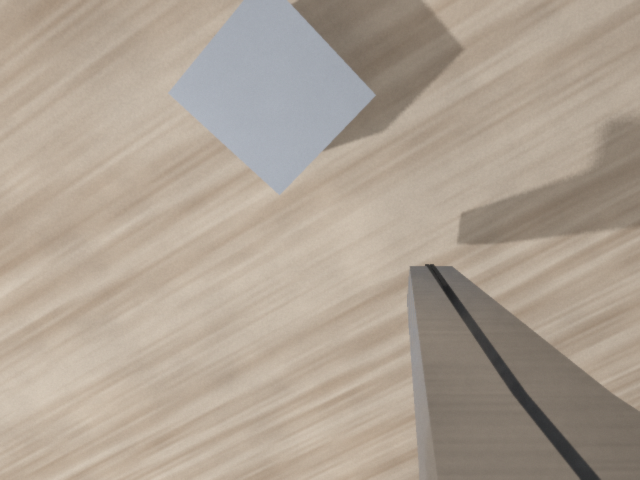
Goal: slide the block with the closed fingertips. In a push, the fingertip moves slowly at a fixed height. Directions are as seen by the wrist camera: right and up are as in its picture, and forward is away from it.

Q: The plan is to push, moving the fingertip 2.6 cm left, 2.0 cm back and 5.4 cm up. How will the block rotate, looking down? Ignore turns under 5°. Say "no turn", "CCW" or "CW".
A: CCW

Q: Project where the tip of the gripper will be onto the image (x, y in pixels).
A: (348, 83)

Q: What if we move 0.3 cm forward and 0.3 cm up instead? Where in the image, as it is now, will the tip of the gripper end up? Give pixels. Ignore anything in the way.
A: (425, 271)

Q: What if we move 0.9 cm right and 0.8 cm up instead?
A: (455, 255)
